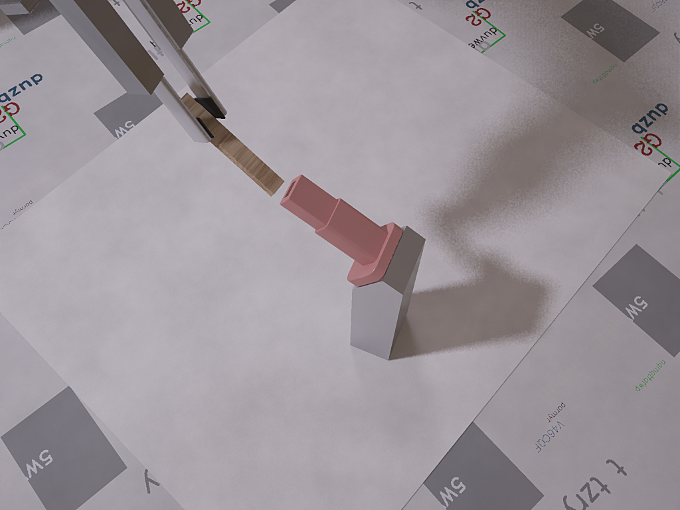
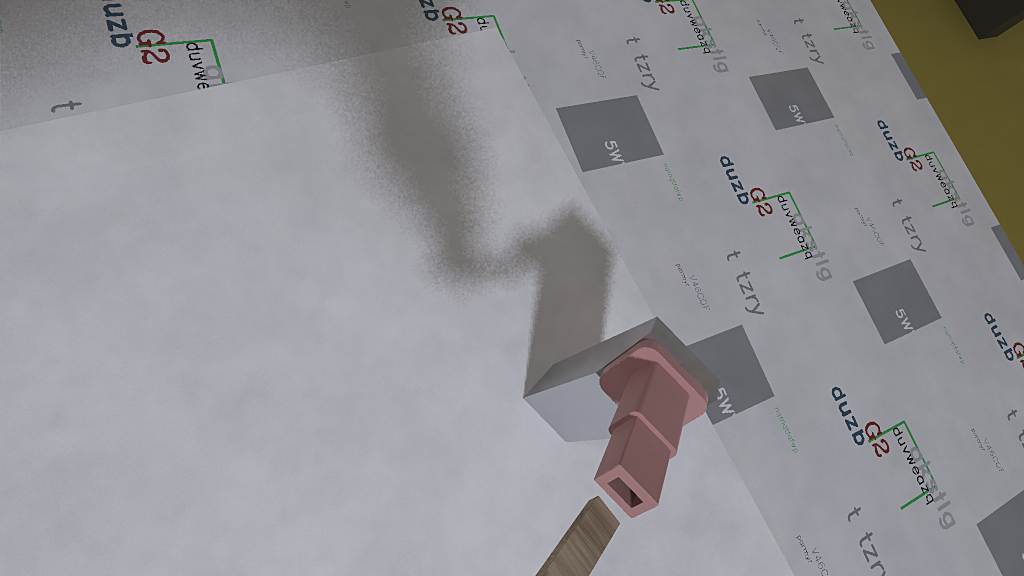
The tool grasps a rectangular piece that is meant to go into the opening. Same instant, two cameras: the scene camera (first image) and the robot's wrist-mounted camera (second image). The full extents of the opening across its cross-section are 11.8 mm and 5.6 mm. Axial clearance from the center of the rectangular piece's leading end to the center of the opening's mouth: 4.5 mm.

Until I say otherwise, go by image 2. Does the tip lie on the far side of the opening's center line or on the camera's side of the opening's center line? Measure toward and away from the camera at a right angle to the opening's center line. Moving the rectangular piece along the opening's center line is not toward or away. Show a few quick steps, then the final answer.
Image 2: tip at (604, 511), opening at (625, 492)
Image 1: tip at (277, 189), opening at (290, 189)
Let g be the gap along the axis, d the offset away from image 2's camera, and s the offset to the right in image 2
s ≈ -4.4 mm
In image 2 it looks 8.5 mm out along the axis: 0.7 g + 0.71 d + 0.01 s = 8.5
In image 1 it looks 6.1 mm out along the axis: 0.98 g + 0.11 d - 0.19 s = 6.1
Solving: g = 4.5 mm, d = 7.6 mm
Answer: Far side
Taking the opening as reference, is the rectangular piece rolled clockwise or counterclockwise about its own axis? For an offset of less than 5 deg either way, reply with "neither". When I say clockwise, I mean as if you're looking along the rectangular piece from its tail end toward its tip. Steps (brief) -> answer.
Across its tip, its midline runs from (593, 498) to (615, 525)
Matched to the opening, that would run from (593, 498) to (615, 525)
So it's rolled about 0°
Answer: neither
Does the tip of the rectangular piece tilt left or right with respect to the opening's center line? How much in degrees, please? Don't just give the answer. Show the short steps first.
Tip at (604, 511)
20 mm back along its center line: (578, 551)
If it were straight, that would be at (587, 559)
The difference has a component of 11.1 px left
At about 3.4 px/mm, that's 11.1 / 3.4 = 3.3 mm
Its tail end leans asin(3.3 / 20) = 9° that way, so its tip points right
Answer: 9 deg right
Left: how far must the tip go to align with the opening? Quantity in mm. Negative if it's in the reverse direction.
-4.4
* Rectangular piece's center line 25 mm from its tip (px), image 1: (246, 160)
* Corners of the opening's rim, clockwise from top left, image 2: (607, 483), (618, 476), (643, 502), (631, 508)
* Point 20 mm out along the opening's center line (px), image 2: (610, 538)
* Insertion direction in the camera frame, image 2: [0.40, -0.38, 0.83]
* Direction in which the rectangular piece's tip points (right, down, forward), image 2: [0.54, -0.28, 0.79]
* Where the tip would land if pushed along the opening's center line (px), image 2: (607, 502)
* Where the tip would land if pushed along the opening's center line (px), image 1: (283, 193)
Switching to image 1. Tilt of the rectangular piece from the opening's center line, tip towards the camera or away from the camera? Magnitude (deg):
7 deg towards
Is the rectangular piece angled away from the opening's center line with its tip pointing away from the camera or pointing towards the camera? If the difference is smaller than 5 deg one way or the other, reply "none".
Towards
